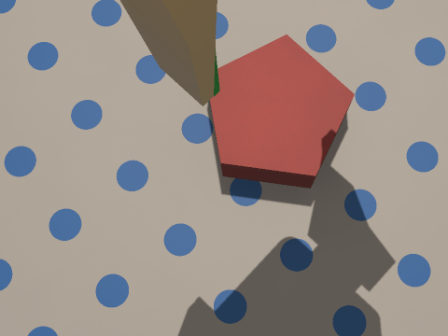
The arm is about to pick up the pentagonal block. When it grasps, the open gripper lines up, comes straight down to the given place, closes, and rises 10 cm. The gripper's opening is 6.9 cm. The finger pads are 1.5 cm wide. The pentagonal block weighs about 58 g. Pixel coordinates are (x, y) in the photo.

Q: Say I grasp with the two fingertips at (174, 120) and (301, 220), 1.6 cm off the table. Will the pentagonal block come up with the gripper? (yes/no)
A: no
